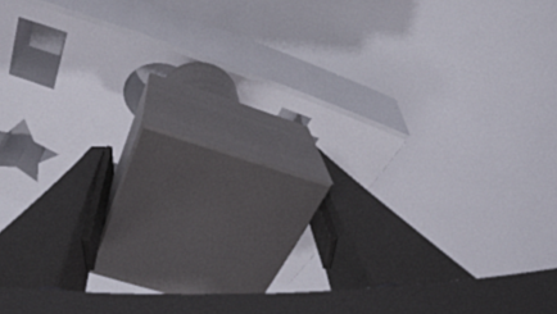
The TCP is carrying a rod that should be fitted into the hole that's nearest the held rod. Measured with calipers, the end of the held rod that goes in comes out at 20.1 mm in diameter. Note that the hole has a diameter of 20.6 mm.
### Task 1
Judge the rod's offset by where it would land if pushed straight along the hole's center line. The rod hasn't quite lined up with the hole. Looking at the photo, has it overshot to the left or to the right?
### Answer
It has overshot to the right.
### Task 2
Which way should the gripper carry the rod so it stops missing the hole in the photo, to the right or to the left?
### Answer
It should carry it to the left.
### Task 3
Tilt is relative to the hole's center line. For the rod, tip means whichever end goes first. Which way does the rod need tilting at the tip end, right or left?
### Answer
Right
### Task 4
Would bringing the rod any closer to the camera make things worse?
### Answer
Yes
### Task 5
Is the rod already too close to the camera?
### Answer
Yes
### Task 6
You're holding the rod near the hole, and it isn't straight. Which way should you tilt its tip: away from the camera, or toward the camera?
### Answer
toward
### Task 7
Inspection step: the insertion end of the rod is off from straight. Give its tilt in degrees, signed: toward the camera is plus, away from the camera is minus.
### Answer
-11°
